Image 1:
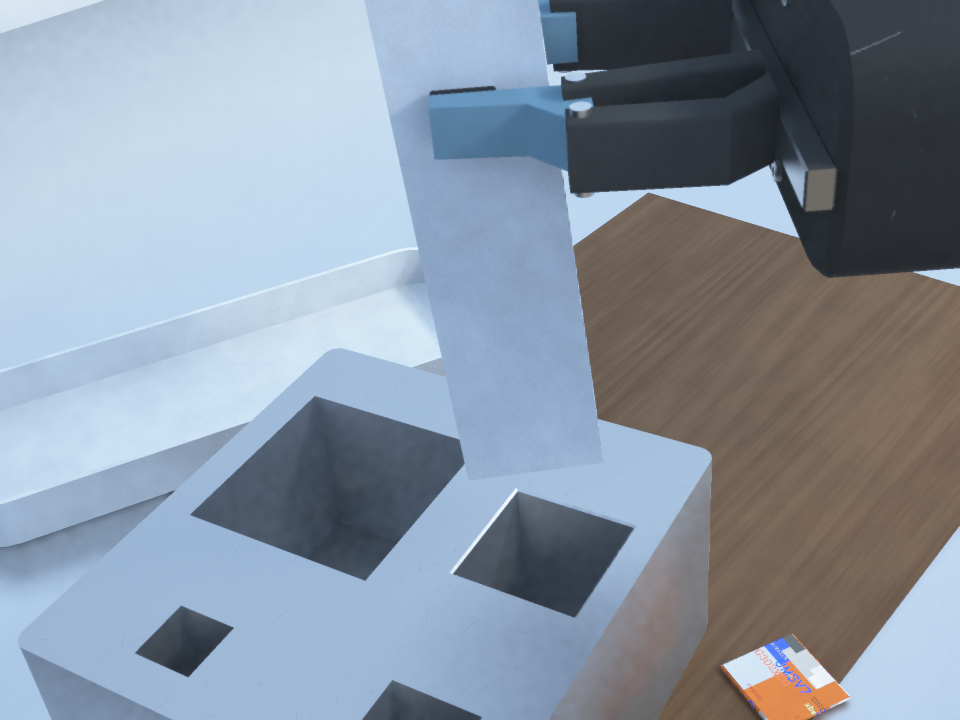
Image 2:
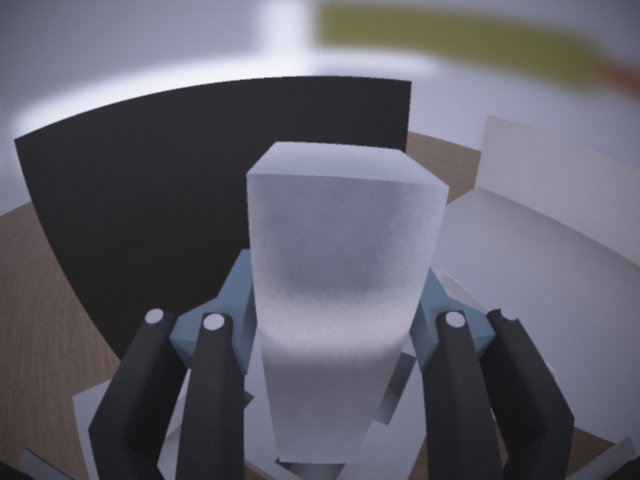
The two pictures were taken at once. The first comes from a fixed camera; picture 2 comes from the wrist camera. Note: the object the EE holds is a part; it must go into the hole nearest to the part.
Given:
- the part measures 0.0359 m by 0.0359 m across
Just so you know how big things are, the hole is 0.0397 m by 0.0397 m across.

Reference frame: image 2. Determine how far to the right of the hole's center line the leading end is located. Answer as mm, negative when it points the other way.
+0.4
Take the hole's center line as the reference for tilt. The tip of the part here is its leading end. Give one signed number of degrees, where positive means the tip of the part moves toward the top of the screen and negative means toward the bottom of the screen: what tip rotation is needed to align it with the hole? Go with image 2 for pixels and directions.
5
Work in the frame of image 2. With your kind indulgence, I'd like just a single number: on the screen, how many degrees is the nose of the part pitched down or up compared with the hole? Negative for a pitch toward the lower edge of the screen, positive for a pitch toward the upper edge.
-5°
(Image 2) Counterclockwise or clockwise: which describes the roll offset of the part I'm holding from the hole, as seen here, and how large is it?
Counterclockwise, 30°.
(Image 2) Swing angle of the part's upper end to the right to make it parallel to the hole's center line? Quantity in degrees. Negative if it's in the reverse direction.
-3
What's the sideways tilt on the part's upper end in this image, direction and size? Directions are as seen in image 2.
Right, 3°
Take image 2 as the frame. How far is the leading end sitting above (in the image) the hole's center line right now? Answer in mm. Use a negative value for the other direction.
+0.5
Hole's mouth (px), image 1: [544, 548]
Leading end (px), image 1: [533, 431]
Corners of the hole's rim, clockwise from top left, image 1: [517, 489], [633, 526], [574, 615], [452, 572]
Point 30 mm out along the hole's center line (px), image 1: [538, 471]
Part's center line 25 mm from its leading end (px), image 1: [519, 356]
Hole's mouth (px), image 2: [316, 453]
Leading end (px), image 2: [316, 433]
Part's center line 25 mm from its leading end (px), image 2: [318, 413]
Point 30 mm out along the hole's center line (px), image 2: [315, 441]
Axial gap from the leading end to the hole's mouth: 44.1 mm
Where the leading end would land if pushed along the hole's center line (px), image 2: [316, 452]
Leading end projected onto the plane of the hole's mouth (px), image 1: [542, 548]
